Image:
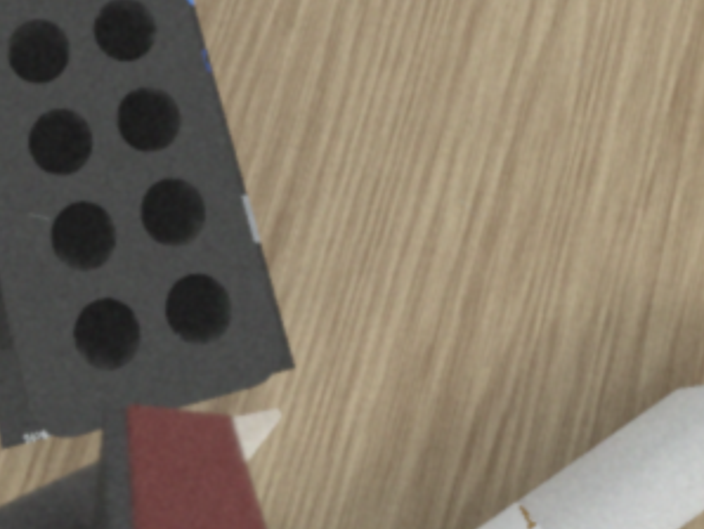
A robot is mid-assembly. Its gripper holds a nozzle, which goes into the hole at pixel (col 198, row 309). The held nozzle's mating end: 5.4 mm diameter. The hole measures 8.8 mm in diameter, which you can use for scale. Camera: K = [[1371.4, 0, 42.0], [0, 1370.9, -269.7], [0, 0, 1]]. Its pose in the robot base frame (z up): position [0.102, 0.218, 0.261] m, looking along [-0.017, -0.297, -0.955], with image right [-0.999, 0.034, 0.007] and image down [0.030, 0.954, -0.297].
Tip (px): (276, 414)
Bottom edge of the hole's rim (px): (199, 345)
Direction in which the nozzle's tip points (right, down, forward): [0.29, 0.35, 0.89]
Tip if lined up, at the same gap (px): (229, 337)
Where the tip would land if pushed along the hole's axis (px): (237, 373)

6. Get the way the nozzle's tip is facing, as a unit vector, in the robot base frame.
[-0.30, 0.08, -0.95]

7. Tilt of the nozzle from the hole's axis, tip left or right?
Right

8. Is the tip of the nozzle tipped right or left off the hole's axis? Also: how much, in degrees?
Right, 18 degrees

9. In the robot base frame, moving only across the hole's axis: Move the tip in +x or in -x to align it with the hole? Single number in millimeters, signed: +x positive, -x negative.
+5

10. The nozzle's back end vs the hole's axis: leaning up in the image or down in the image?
Up

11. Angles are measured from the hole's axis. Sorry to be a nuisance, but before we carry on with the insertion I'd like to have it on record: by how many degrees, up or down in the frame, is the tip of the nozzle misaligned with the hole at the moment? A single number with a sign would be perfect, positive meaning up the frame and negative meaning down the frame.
-4°

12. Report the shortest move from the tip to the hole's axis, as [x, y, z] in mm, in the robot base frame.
[4.5, -7.9, 0.0]

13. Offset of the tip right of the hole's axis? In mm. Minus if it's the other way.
+5

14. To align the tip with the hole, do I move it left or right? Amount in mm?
Left, 5 mm

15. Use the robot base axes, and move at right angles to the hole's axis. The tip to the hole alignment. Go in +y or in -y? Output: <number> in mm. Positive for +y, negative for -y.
-8

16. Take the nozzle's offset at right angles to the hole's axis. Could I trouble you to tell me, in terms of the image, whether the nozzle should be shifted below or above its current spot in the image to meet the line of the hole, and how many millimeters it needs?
Above, 8 mm

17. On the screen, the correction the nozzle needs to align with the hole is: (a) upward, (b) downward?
(a) upward
